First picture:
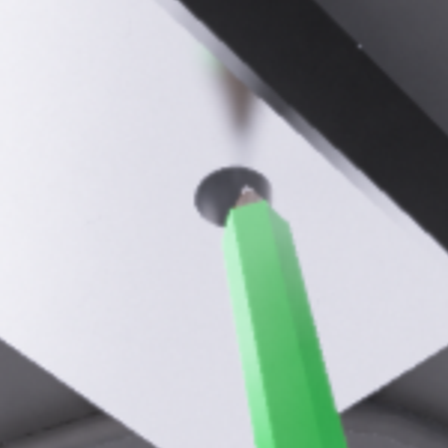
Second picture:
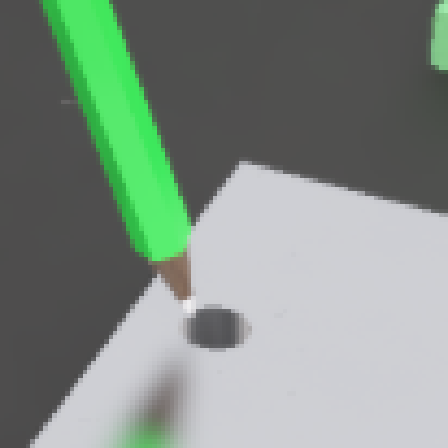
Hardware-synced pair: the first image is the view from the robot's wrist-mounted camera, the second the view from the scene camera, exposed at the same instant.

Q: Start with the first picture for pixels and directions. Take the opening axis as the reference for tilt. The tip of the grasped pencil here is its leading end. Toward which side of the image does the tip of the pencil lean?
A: Left

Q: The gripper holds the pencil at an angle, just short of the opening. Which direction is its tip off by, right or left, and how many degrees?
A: Left, 2 degrees

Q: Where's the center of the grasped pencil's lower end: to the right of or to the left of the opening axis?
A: right

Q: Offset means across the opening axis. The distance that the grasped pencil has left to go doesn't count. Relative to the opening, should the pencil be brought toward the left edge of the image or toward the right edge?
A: It should be brought toward the left edge.

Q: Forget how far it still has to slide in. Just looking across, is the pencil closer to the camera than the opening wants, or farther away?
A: closer

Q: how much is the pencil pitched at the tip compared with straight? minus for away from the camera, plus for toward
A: -19°

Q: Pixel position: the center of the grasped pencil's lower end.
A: (246, 190)

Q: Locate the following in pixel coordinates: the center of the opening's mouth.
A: (234, 197)

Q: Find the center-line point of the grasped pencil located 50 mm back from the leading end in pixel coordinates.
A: (287, 387)

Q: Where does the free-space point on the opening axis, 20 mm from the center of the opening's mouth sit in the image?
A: (245, 318)

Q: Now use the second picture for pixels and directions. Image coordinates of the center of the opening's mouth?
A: (215, 328)

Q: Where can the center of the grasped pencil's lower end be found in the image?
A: (190, 313)

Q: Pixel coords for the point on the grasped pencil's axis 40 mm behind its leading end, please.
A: (105, 81)

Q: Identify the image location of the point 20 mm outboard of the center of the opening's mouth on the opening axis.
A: (223, 197)

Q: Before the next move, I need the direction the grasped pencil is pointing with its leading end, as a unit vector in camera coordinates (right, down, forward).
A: [0.27, 0.65, 0.71]

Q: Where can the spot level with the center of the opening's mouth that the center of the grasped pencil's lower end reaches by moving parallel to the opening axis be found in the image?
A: (190, 328)

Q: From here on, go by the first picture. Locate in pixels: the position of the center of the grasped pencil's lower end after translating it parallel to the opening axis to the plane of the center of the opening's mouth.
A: (245, 176)
